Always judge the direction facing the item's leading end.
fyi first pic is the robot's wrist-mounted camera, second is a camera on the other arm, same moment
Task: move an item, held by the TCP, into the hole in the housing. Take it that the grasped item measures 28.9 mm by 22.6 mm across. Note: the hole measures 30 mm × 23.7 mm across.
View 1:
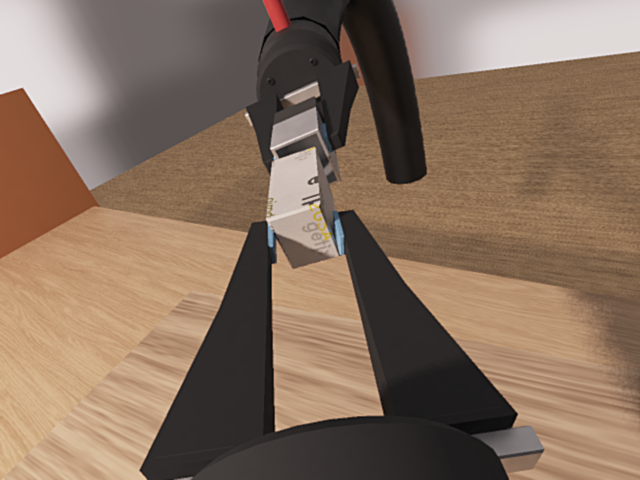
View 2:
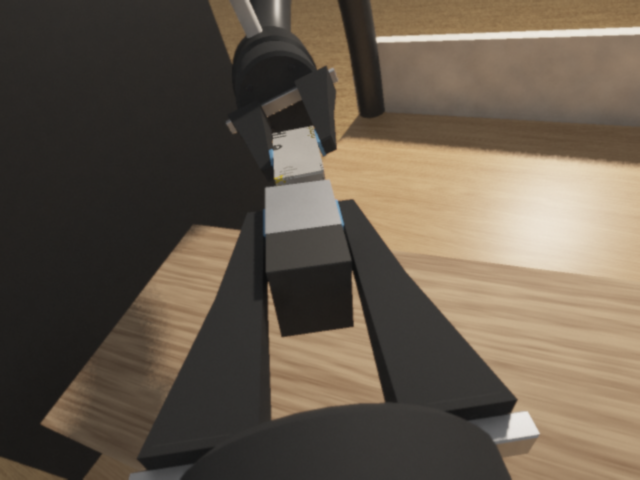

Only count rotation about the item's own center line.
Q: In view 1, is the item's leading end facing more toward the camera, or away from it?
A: away

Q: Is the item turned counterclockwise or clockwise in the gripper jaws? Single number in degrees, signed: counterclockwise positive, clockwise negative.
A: -14
